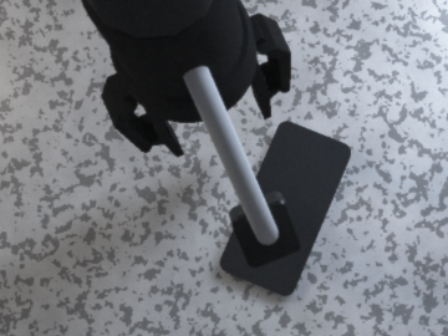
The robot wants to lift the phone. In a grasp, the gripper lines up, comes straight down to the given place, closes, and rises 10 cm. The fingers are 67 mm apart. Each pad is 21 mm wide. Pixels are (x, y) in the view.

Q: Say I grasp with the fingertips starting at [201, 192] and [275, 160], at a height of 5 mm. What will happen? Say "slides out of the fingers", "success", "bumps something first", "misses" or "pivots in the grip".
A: bumps something first
